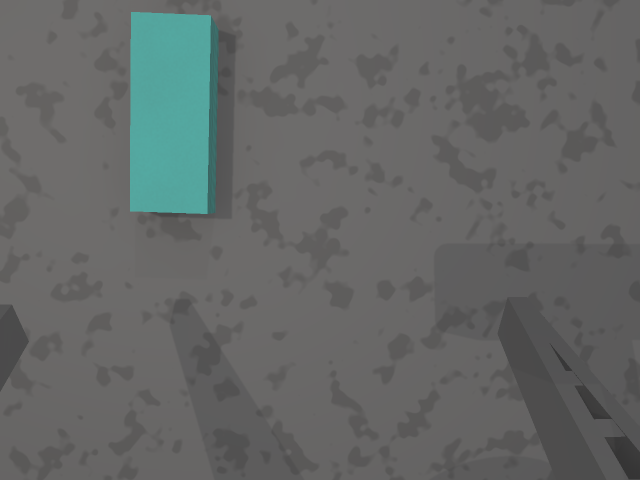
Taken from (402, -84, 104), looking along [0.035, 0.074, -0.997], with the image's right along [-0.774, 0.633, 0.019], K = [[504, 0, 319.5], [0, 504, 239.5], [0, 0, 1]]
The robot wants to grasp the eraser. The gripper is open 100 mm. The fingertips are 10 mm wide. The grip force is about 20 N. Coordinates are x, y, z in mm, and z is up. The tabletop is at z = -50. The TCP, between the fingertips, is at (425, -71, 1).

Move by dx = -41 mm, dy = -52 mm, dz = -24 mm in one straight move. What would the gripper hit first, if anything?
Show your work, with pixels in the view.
Path of the gripper's tip: (263, 319) to (265, 30)
Height above the table: 51 mm to 27 mm
Nothing is in the way.
Answer: Nothing

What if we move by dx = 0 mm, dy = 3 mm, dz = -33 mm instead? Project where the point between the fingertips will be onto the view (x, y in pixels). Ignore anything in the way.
(281, 298)

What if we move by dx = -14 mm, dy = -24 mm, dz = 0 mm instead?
(238, 187)

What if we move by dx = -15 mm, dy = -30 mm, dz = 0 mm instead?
(223, 160)

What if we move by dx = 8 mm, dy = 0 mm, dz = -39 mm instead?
(255, 303)

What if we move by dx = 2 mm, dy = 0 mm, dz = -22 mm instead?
(264, 304)

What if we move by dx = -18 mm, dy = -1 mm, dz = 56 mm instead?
(349, 330)

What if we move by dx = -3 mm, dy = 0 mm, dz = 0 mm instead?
(273, 311)
